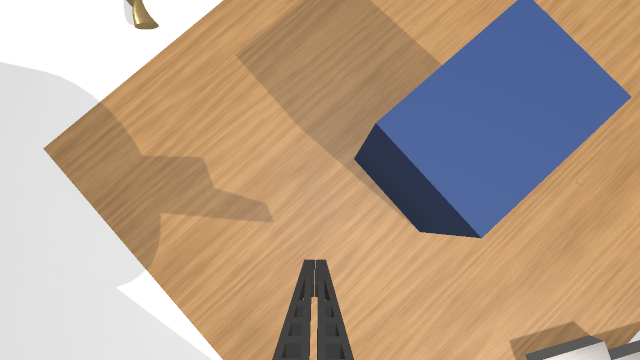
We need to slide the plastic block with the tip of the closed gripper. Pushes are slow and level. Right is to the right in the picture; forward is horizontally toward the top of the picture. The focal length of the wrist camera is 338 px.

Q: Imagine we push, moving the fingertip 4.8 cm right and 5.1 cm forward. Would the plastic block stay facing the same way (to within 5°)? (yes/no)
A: no

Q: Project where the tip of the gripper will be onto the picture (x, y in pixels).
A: [423, 146]
